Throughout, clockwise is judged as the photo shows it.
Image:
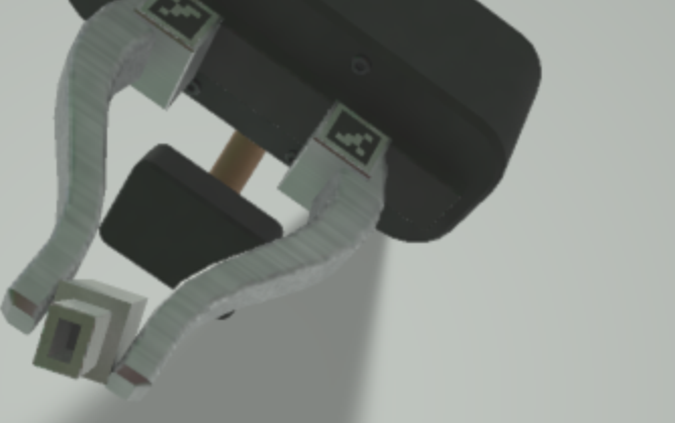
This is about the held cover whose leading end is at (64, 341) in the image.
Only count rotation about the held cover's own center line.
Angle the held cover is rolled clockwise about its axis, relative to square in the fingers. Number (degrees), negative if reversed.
-16
